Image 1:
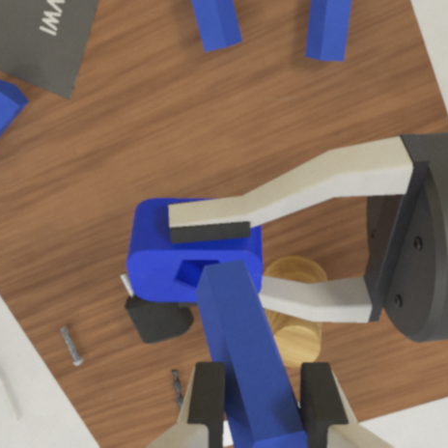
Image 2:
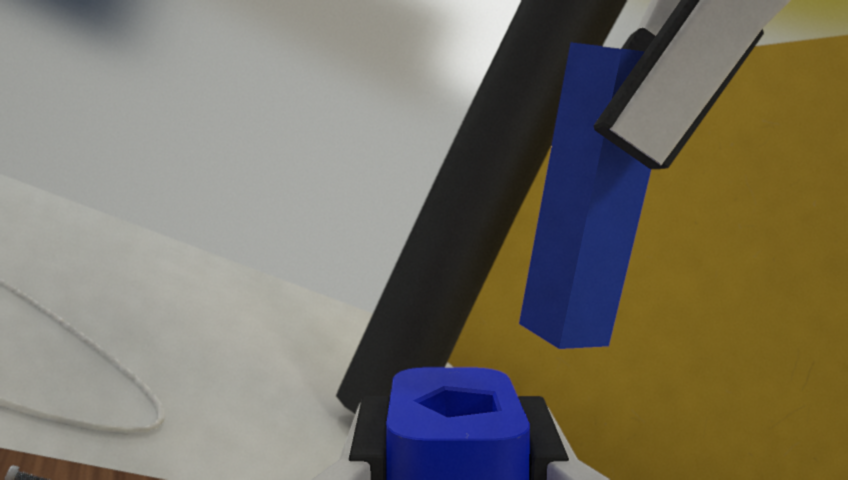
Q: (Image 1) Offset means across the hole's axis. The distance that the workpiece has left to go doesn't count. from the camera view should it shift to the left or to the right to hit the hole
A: to the left
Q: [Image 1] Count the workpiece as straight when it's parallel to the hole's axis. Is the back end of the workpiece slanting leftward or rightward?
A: It slants rightward.
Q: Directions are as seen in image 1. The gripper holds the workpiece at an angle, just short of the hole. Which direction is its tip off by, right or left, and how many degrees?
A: Left, 13.4 degrees
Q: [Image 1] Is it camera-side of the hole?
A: Yes.
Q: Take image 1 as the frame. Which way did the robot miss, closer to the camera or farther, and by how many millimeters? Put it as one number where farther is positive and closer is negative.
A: -22.6 mm
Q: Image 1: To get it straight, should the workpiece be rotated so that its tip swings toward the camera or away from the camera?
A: Toward the camera
